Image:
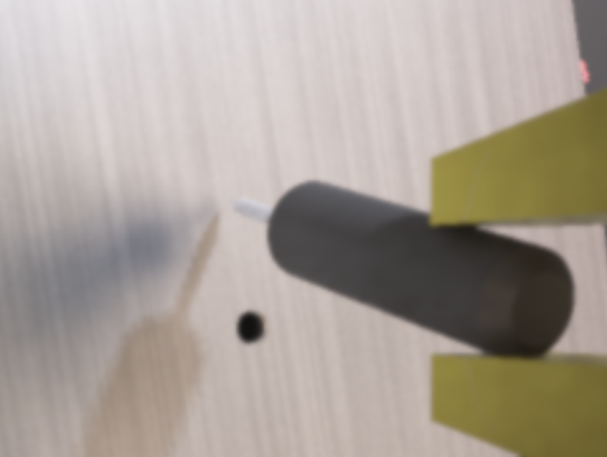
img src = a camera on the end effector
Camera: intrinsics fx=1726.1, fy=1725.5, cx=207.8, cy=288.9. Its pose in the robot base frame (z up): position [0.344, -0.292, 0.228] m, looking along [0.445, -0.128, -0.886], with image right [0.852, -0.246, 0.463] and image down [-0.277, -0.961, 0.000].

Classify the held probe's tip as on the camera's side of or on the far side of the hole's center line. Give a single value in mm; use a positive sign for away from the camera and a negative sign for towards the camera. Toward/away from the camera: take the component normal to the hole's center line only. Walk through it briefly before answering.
Leading end at (229, 202), hole at (252, 327)
Gap along the axis ≈ 1.4 mm
Pushed straight in, it lands at (224, 202)
Its miss has a component of 25.0 px towards the camera
Scale that way ≈ 7.57 px/mm
Offset = 25.0 / 7.57 = 3.3 mm
Answer: -3.3

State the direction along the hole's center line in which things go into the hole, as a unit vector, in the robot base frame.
[0.00, 0.00, -1.00]

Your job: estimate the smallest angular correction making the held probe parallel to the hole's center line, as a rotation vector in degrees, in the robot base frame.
[-12, 3, 0]

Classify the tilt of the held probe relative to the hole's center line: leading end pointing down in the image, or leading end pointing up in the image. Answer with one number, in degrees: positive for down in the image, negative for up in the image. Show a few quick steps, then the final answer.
Leading end at (229, 202)
50 mm back along its center line: (493, 292)
If it were straight, that would be at (495, 177)
The difference has a component of 115.2 px down in the image
At about 11.18 px/mm, that's 115.2 / 11.18 = 10.3 mm
Its rear end leans asin(10.3 / 50) = 12° that way, so its leading end points up in the image
Answer: -12

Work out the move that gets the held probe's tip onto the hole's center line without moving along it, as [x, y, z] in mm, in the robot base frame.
[-0.4, -14.9, 0.0]

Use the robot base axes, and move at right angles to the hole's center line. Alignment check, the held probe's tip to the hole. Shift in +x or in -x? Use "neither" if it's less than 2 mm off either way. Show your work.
Move down in the image ≈ 14.6 mm, along [-0.25, -0.97, 0.00]
Move away from the camera ≈ 3.3 mm, along [0.97, -0.25, 0.00]
x: 14.6 × -0.25 + 3.3 × 0.97 = -0.4 mm
Answer: neither
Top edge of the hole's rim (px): (251, 312)
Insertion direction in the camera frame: [-0.46, 0.00, 0.89]
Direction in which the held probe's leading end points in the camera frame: [-0.46, -0.21, 0.86]
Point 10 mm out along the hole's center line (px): (295, 329)
